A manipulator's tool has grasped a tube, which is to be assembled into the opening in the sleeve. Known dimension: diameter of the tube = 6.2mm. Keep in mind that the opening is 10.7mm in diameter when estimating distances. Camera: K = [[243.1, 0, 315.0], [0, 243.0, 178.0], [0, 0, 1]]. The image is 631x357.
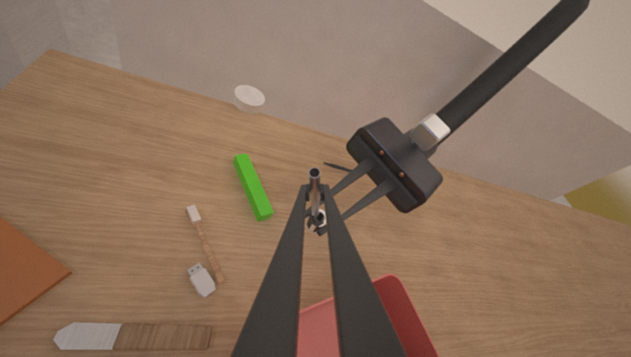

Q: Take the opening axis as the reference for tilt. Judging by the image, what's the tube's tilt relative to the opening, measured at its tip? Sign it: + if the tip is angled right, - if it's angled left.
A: 6°
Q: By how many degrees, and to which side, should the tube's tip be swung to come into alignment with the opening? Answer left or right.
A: 6 degrees, left
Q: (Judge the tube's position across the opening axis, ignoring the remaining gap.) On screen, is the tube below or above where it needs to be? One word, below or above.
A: above
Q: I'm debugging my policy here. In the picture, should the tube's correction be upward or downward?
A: Downward
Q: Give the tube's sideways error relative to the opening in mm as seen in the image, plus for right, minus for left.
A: -2.8 mm
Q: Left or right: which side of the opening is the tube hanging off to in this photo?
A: left
